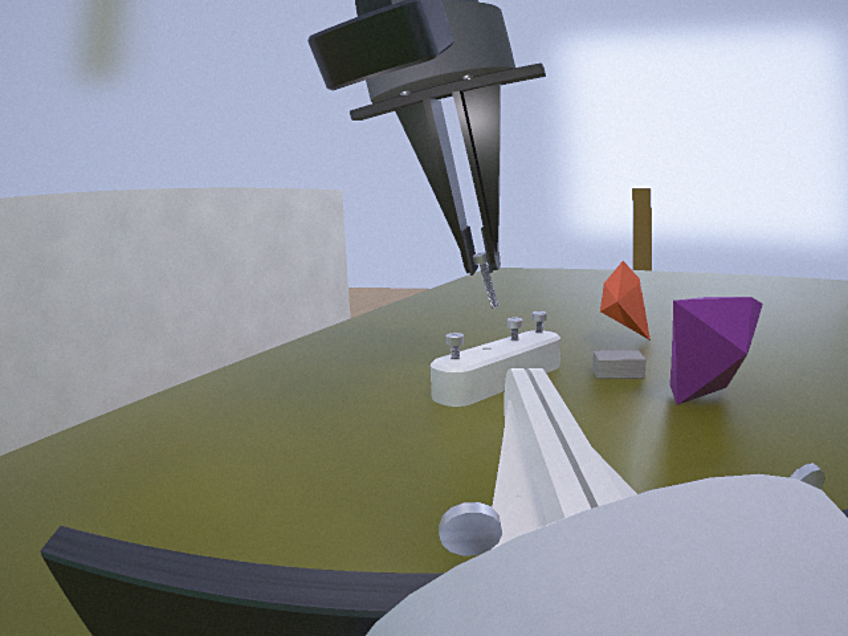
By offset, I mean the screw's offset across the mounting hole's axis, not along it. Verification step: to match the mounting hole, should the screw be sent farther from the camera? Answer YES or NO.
NO
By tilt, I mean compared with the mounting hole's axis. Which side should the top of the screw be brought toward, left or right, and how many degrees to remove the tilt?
Right, 14°
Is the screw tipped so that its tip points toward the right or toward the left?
Its tip points toward the right.
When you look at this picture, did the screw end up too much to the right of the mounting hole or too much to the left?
right
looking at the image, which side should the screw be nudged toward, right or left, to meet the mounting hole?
left
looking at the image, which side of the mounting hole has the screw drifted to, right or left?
right
